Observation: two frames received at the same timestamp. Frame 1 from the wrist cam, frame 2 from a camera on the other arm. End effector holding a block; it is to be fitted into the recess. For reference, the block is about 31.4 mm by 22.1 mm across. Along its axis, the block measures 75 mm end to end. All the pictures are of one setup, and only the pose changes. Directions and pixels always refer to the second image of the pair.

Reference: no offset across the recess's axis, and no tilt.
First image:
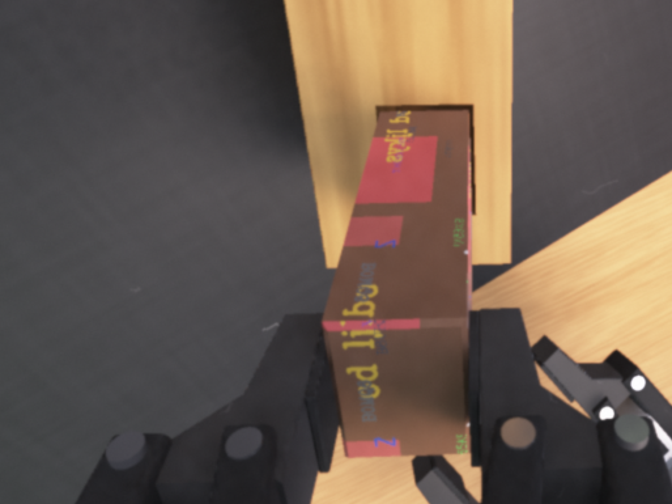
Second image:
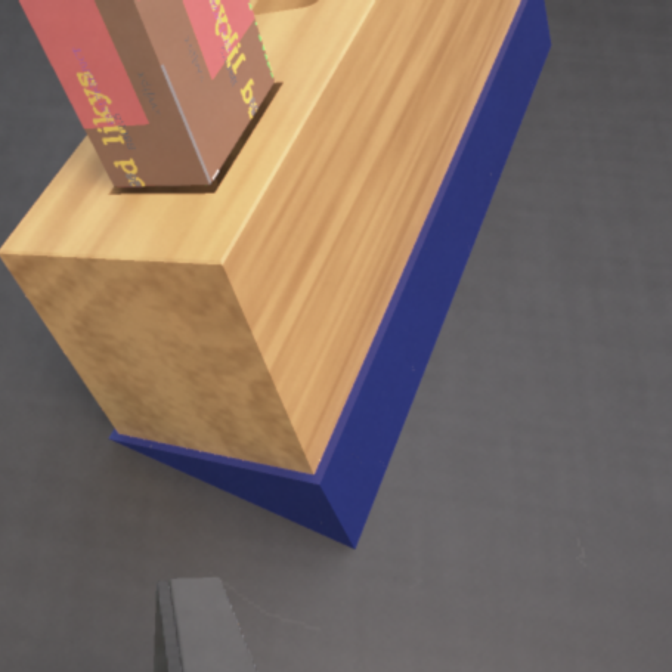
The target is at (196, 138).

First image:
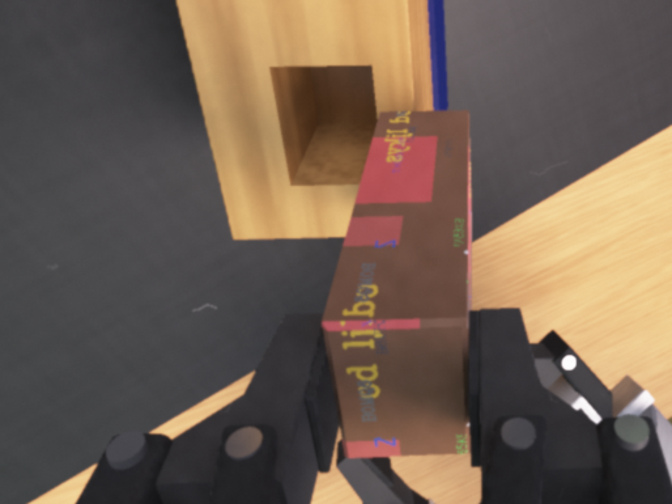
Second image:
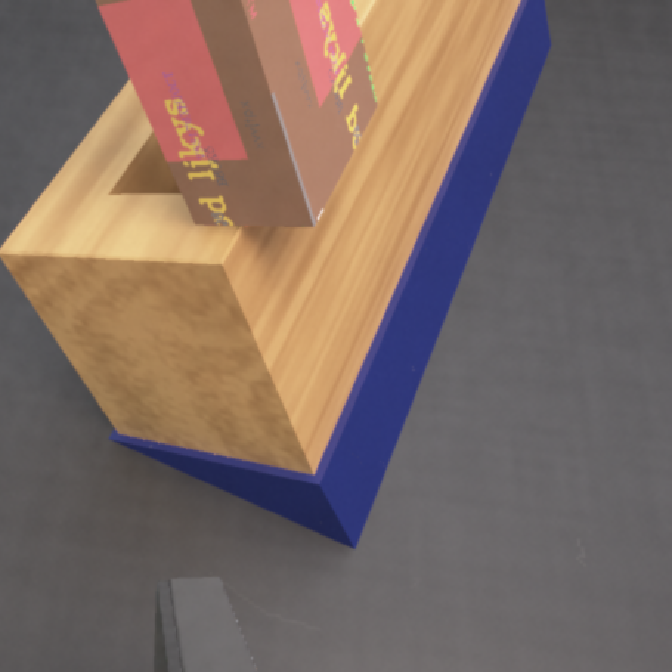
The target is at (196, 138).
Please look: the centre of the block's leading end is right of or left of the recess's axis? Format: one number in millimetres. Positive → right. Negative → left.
+13.6

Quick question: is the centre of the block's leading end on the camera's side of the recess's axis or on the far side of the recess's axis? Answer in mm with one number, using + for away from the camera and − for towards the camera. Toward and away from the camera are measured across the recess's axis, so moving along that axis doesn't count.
-22.9

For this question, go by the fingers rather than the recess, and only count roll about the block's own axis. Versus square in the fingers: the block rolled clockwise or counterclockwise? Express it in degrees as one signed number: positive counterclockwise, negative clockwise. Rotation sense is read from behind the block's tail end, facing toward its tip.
0

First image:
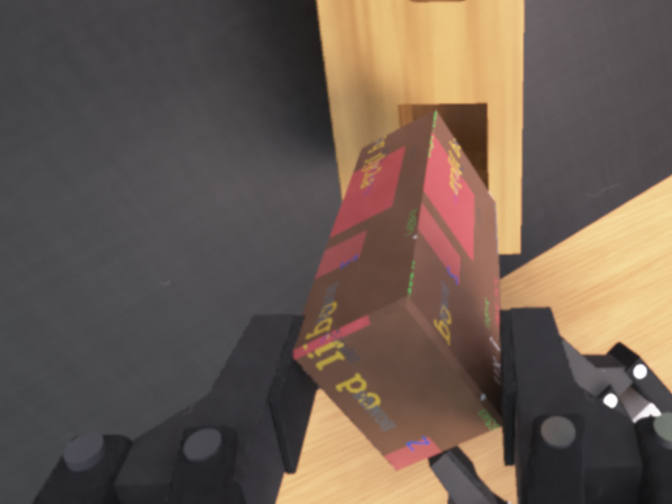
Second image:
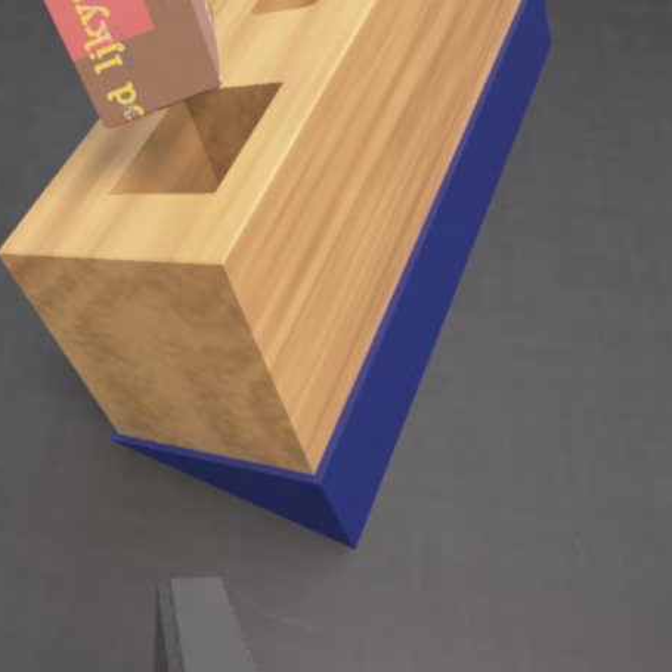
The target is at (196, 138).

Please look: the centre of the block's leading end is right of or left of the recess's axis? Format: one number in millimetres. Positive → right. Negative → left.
-1.0

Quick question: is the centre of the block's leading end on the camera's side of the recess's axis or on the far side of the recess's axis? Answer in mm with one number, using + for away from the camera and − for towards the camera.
+4.0

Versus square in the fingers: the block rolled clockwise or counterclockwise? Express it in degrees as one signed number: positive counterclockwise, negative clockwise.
+29

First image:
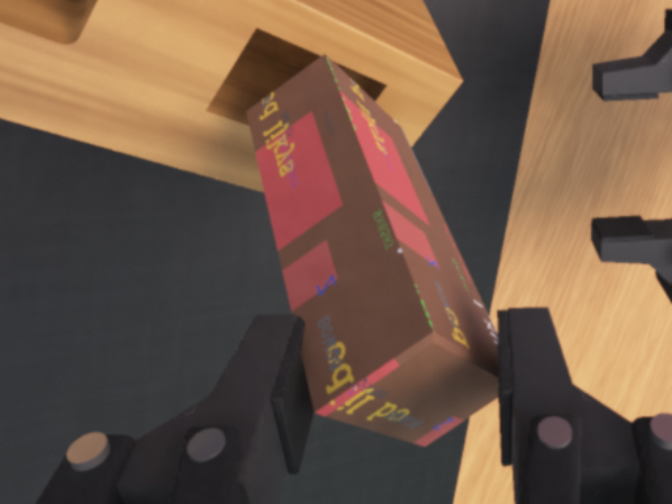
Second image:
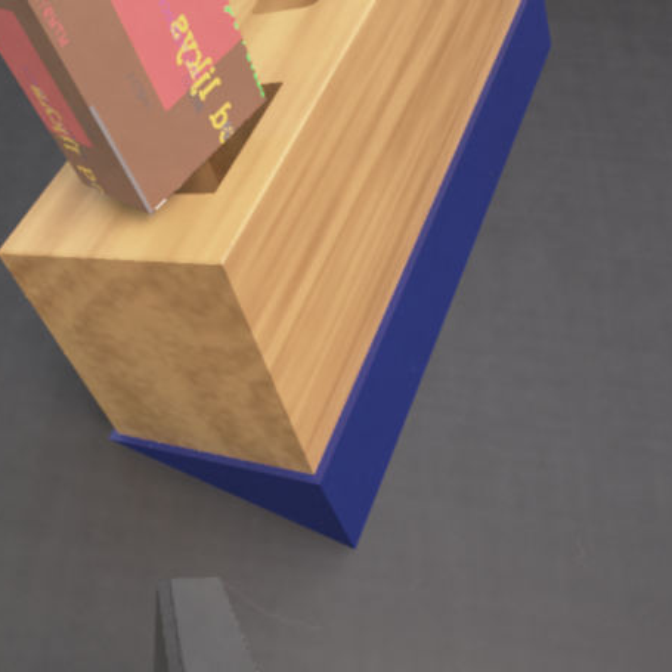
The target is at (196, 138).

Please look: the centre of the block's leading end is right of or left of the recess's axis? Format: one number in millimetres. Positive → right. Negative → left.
-4.8

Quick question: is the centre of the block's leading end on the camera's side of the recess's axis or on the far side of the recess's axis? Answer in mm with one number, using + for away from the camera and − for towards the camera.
-5.5

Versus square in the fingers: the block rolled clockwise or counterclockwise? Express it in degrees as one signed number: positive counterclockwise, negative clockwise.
+28
